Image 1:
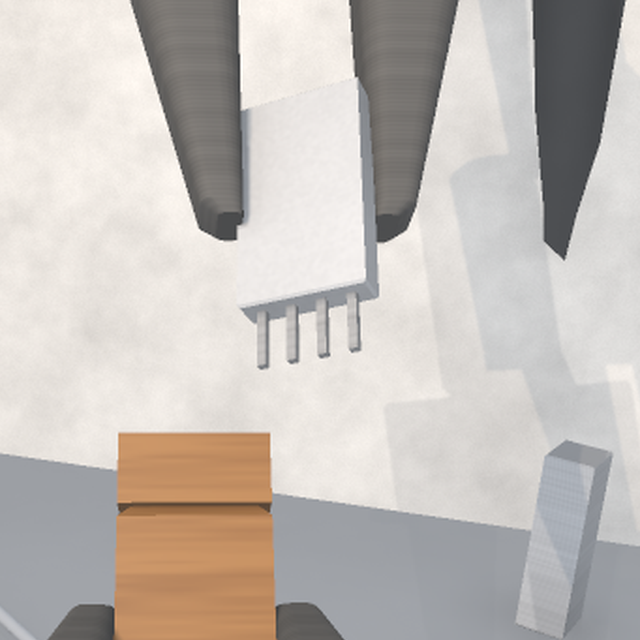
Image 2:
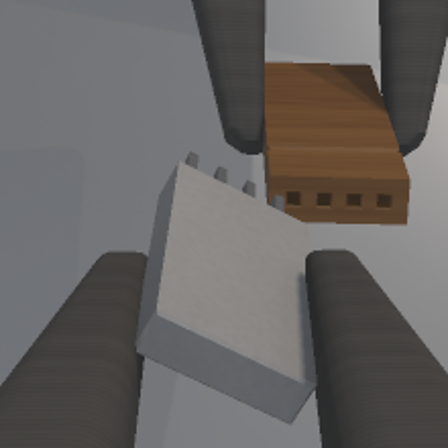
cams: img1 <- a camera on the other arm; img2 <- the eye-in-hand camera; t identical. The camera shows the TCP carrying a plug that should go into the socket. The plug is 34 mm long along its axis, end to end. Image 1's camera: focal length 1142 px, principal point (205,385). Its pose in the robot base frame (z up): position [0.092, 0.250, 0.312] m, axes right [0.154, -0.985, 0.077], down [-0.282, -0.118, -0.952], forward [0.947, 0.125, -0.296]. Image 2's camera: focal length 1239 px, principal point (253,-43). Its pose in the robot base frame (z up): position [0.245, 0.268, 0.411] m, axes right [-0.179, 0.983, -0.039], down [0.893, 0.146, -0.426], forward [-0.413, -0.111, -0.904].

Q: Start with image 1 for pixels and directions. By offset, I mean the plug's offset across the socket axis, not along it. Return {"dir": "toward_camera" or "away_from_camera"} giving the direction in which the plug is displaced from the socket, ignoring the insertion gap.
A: {"dir": "toward_camera"}
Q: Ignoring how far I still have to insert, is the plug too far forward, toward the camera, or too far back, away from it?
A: It's too far forward.
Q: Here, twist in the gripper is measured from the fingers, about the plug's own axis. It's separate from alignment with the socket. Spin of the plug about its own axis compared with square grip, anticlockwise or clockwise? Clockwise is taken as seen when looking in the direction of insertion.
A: clockwise
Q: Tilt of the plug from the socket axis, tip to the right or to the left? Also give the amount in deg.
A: left, 2°
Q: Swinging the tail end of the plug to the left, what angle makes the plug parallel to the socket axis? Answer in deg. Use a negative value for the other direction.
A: 2
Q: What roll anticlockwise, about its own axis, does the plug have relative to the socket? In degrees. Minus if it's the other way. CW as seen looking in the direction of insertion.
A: -26
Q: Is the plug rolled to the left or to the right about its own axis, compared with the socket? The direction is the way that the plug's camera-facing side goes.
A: left
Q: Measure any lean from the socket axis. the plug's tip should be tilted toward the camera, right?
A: no
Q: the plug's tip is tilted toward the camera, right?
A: yes
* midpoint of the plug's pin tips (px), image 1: (308,358)
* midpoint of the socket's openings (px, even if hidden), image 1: (194,441)
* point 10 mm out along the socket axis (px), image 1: (193,357)
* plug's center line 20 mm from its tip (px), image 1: (305,202)
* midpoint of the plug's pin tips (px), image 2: (235,178)
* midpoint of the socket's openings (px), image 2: (339,200)
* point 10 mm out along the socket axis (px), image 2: (347,240)
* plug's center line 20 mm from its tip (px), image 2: (229,277)
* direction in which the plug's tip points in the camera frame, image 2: [0.01, -0.29, 0.96]
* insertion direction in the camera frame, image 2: [-0.02, -0.24, 0.97]
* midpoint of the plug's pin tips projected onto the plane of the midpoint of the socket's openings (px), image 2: (234,151)
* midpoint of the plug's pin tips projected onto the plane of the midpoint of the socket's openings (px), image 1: (311,422)
